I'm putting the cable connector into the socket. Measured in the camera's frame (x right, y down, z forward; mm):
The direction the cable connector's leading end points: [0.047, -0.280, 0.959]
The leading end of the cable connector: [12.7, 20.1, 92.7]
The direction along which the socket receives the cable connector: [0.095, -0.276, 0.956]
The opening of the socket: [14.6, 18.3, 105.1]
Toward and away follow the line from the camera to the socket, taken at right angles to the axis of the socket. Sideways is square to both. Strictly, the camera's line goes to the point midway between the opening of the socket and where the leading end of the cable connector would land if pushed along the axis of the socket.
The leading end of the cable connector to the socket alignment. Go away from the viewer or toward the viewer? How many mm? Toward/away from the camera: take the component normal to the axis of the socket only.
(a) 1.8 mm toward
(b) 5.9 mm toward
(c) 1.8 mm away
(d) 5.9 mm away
c
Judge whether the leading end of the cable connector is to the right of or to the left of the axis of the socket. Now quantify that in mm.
Left, 0.5 mm
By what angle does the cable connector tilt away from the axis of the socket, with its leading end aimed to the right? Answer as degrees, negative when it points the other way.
-2.7
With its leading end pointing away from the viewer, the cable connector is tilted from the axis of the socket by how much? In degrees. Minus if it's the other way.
-0.5
